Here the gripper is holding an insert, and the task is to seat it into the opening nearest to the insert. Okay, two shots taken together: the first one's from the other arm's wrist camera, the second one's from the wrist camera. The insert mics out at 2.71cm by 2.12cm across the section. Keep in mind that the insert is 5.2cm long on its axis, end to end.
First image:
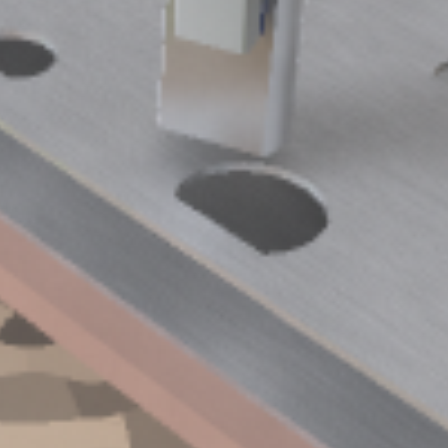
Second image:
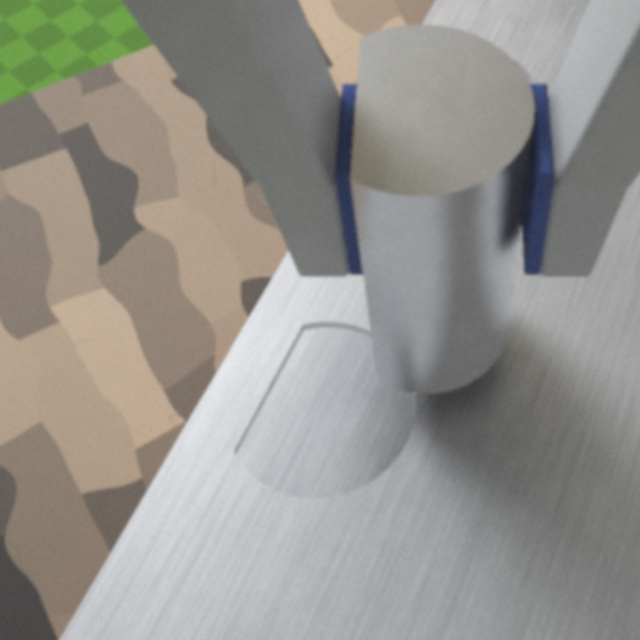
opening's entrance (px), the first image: [251, 206]
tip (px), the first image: [224, 122]
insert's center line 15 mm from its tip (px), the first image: [230, 59]
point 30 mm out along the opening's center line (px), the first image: [265, 74]
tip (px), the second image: [427, 317]
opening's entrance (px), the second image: [321, 405]
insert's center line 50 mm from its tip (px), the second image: [420, 113]
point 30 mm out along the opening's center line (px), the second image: [299, 313]
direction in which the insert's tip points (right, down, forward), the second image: [0.00, 0.57, 0.82]
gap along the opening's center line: 5.6 mm
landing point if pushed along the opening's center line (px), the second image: [427, 333]
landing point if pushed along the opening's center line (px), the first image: [222, 146]

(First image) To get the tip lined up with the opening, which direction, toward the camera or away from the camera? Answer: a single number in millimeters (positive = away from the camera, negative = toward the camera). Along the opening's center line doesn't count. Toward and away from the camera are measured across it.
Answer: -20.1

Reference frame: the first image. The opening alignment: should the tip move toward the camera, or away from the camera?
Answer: toward

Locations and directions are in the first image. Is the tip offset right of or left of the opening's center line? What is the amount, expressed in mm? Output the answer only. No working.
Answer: left, 6.8 mm

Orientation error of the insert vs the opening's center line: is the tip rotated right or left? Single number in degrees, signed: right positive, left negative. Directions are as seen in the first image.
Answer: 0

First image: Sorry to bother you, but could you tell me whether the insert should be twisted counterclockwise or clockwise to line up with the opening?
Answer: Clockwise

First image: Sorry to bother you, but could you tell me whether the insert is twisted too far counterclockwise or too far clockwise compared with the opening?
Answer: Counterclockwise

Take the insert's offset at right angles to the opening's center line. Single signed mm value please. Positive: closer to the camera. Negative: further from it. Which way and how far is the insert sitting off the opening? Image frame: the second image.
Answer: -10.4

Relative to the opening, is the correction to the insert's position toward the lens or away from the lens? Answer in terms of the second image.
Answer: Toward the lens
